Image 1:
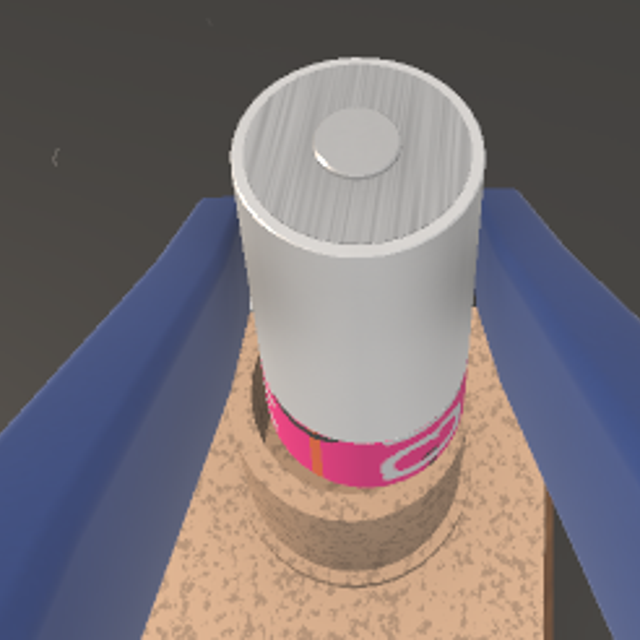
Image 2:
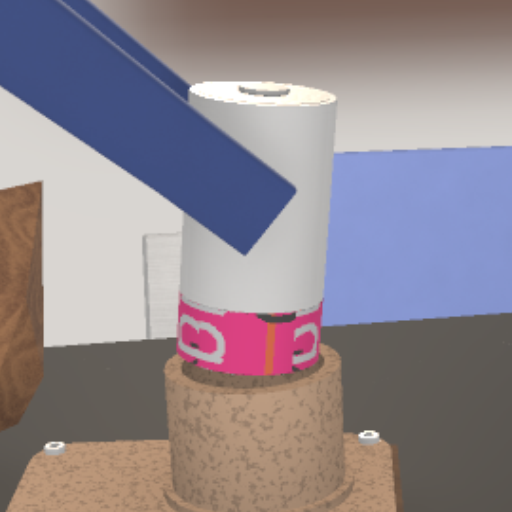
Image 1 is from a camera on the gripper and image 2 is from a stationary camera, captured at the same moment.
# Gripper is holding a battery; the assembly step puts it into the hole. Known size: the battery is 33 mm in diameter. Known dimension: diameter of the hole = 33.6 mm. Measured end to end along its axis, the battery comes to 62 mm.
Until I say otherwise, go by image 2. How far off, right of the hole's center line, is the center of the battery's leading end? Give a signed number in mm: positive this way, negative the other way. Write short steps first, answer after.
Tip at (247, 353), hole at (252, 363)
Gap along the axis ≈ 3.6 mm
Pushed straight in, it lands at (248, 367)
Its miss has a component of 4.4 px left
Scale that way ≈ 4.3 px/mm
Offset = 4.4 / 4.3 = 1.0 mm
Answer: -1.0
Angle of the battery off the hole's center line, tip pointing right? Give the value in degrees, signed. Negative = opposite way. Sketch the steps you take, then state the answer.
Tip at (247, 353)
50 mm back along its center line: (260, 141)
If it were straight, that would be at (236, 141)
The difference has a component of 24.2 px right
At about 4.48 px/mm, that's 24.2 / 4.48 = 5.4 mm
Its rear end leans asin(5.4 / 50) = 6° that way, so its tip points left
Answer: -6
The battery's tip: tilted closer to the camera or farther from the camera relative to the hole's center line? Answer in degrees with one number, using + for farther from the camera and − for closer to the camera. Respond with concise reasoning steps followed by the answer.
If it were straight, the battery would be seen about 71° from end-on
It's seen about 72° from end-on
Its rear end leans 72 - 71 = 1° farther from the camera, so its tip points closer to the camera
Answer: -1
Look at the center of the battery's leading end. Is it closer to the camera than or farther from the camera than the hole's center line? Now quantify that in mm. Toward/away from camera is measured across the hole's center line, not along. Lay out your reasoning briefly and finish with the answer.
Image 2: tip at (247, 353), hole at (252, 363)
Image 1: tip at (365, 385), hole at (349, 386)
Let g be the gap along the axis, d the offset away from image 2's camera, and s the offset to the right in image 2
s ≈ -1.0 mm
In image 2 it looks 2.4 mm out along the axis: 0.94 g + 0.33 d = 2.4
In image 1 it looks 2.8 mm across the axis (right is positive): -0.99 d + 0.14 s = 2.8
Solving: g = 3.6 mm, d = -3.0 mm
Answer: 3.0 mm closer
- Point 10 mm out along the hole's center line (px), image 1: (347, 362)
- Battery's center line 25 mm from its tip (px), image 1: (362, 301)
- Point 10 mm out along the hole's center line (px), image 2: (250, 322)
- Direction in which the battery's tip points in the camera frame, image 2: [-0.07, 0.96, 0.26]
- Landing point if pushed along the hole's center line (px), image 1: (365, 394)
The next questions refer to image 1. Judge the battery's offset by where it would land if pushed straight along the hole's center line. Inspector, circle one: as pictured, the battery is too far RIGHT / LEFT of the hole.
Right
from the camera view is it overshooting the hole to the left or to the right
to the right
